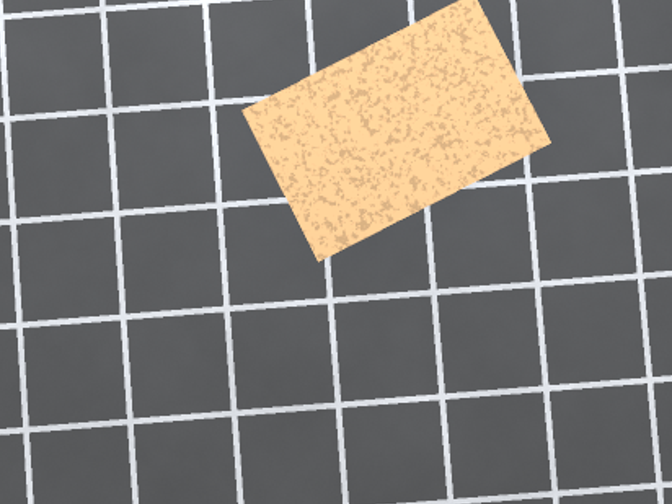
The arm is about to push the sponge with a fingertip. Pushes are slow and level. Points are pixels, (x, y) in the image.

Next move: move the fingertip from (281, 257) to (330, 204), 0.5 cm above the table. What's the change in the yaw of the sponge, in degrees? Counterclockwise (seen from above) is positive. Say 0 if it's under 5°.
0
